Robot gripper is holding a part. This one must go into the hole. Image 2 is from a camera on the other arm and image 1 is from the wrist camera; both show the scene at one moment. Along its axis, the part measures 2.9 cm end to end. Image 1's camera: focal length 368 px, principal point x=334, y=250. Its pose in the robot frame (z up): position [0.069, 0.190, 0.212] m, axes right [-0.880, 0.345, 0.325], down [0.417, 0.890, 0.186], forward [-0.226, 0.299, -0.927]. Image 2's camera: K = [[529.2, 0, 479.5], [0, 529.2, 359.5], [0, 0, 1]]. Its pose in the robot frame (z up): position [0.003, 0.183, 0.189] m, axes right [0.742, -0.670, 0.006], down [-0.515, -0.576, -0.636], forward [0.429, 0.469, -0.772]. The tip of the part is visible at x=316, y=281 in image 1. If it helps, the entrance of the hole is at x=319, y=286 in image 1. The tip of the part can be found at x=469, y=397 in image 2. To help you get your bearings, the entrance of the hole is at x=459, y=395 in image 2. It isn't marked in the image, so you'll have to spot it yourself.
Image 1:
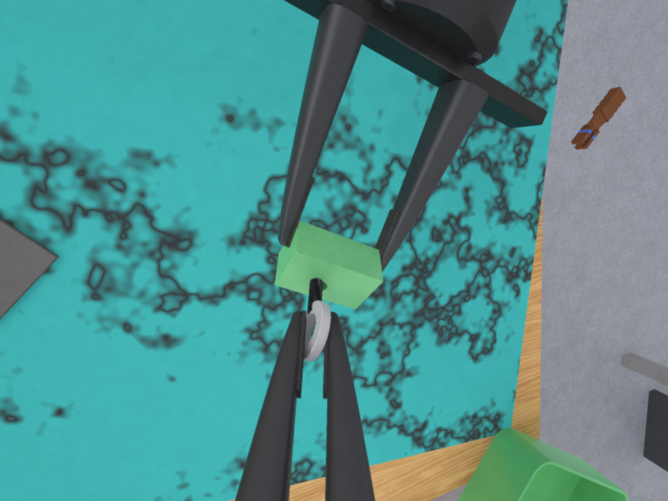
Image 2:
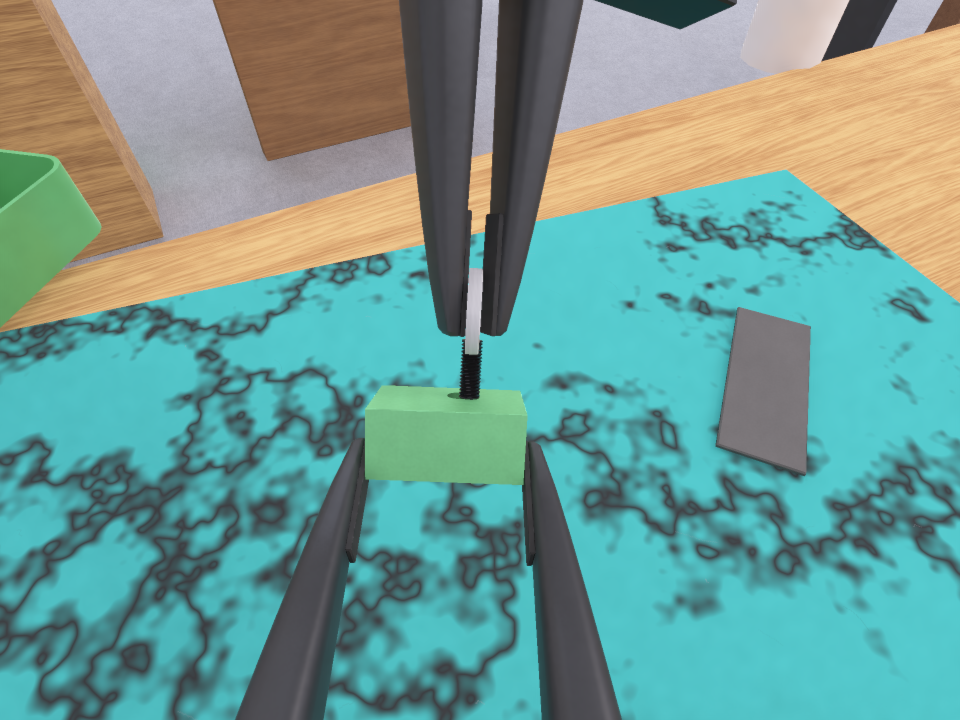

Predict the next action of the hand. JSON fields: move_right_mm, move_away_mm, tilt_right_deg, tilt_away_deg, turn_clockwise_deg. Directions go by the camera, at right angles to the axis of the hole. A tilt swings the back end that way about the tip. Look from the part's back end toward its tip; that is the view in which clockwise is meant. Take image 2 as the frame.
{"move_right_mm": -2.4, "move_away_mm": 2.2, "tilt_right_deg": -1, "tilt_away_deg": -3, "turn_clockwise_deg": 0}
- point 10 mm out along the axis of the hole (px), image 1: x=319, y=308
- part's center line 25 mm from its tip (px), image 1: x=311, y=345
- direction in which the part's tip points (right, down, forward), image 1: [0.03, -0.75, 0.66]
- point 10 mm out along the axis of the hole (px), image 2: x=460, y=353
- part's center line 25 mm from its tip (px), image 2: x=475, y=288
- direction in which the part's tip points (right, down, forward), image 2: [-0.06, 0.99, 0.15]
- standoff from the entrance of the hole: 0.3 mm
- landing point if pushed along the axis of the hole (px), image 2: x=469, y=398
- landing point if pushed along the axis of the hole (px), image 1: x=316, y=281
